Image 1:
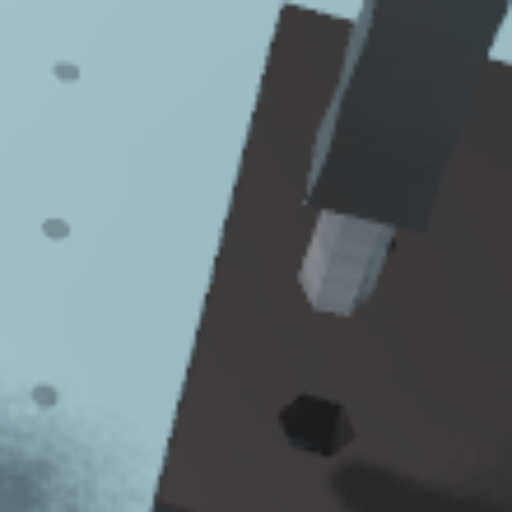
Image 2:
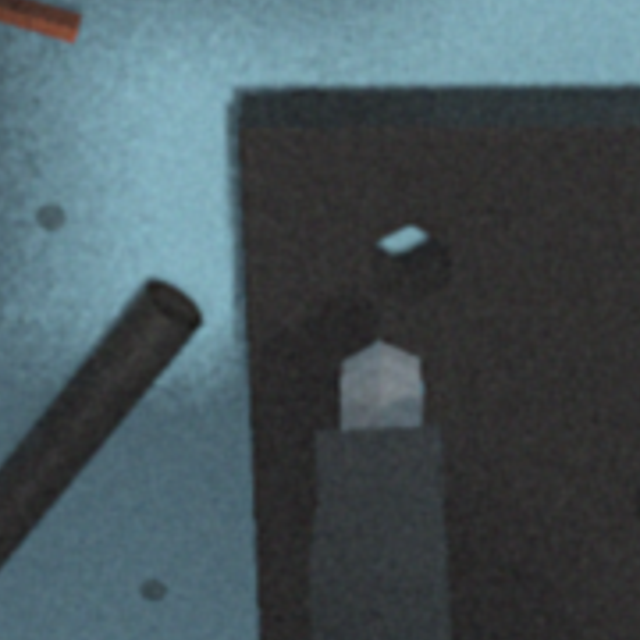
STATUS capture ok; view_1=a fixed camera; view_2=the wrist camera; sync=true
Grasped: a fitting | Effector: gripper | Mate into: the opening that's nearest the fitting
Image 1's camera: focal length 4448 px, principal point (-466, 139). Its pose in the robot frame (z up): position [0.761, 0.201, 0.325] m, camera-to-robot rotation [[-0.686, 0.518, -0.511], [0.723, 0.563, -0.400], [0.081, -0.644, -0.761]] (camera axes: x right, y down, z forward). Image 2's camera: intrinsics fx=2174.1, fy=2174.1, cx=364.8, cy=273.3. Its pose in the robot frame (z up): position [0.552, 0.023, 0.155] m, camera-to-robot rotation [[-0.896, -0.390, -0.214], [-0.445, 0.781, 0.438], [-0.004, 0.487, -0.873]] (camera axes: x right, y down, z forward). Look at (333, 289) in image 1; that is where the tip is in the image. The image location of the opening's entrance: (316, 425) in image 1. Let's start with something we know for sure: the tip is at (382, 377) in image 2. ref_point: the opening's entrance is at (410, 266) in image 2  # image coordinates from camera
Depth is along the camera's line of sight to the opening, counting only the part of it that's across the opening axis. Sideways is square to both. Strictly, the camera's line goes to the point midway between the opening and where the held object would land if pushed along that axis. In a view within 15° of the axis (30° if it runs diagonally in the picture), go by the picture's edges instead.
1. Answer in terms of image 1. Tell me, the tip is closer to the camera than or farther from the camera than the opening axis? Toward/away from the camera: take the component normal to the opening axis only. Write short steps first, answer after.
Image 1: tip at (333, 289), opening at (316, 425)
Image 2: tip at (382, 377), opening at (410, 266)
Let g be the gap along the axis, d the offset away from image 1's camera, and s the offset to the right in image 1
s ≈ -2.7 mm
In image 1 it looks 12.1 mm out along the axis: 0.63 g + 0.77 d = 12.1
In image 2 it looks -2.4 mm across the axis (right is positive): 0.99 d - 0.11 s = -2.4
Solving: g = 22.5 mm, d = -2.7 mm
So: Closer
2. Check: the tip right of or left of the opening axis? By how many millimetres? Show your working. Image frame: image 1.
Tip at (333, 289), opening at (316, 425)
Gap along the axis ≈ 22.4 mm
Pushed straight in, it lands at (282, 436)
Its miss has a component of 29.0 px left
Scale that way ≈ 10.78 px/mm
Offset = 29.0 / 10.78 = 2.7 mm
So: Left, 2.7 mm
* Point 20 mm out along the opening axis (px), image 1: (363, 294)
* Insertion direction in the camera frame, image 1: [-0.08, 0.64, 0.76]
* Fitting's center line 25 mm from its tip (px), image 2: (383, 581)
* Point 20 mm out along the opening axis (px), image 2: (414, 393)
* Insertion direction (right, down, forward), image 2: [0.00, -0.49, 0.87]
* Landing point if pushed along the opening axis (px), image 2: (381, 236)
